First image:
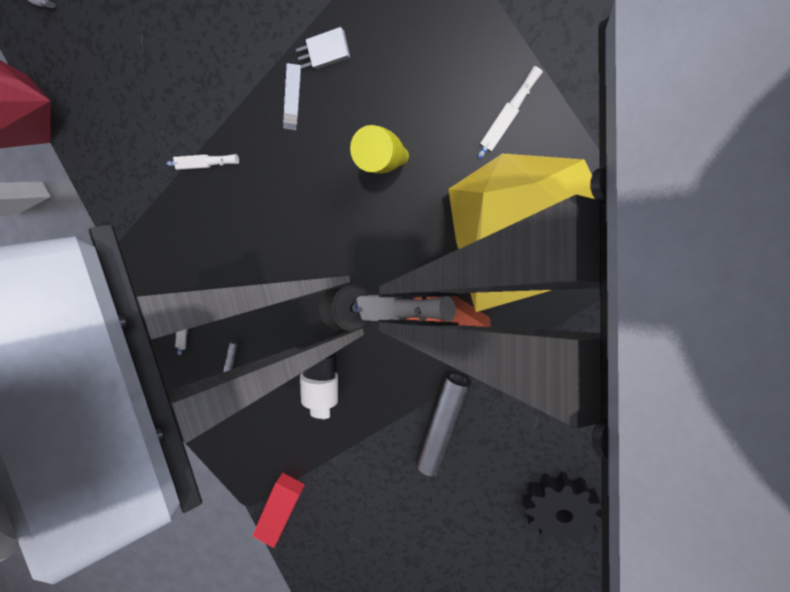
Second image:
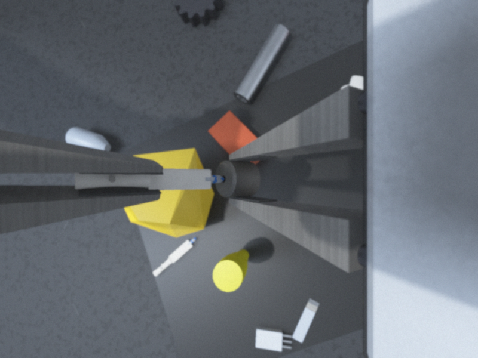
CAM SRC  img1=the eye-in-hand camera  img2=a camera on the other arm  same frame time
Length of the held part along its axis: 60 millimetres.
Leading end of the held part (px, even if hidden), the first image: [354, 307]
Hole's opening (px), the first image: [354, 308]
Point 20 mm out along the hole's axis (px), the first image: [377, 308]
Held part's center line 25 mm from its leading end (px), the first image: [384, 308]
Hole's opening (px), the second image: [223, 179]
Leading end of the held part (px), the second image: [223, 179]
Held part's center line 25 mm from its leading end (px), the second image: [174, 179]
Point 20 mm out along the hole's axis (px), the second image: [185, 179]
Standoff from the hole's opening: 0 mm
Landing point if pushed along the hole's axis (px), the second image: [223, 179]
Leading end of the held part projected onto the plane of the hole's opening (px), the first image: [353, 307]
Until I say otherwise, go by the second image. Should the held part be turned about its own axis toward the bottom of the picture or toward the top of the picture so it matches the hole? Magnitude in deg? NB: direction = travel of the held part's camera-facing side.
Unclear from this view: probably between 9° up and 19° down. A closer look or another angle would help.
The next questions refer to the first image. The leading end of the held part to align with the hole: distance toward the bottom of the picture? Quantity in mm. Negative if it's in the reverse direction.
0
